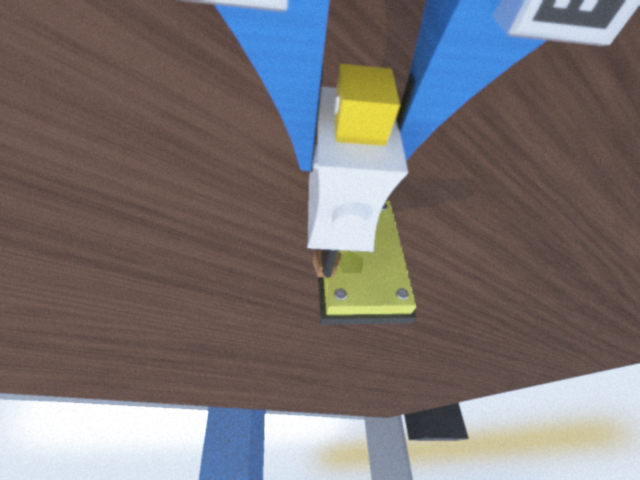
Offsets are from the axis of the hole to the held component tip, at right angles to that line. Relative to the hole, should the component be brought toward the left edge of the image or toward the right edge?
It should be brought toward the right edge.
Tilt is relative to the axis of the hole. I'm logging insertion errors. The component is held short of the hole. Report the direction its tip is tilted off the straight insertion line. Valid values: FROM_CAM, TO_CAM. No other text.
FROM_CAM
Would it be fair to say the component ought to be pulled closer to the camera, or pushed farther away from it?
pushed
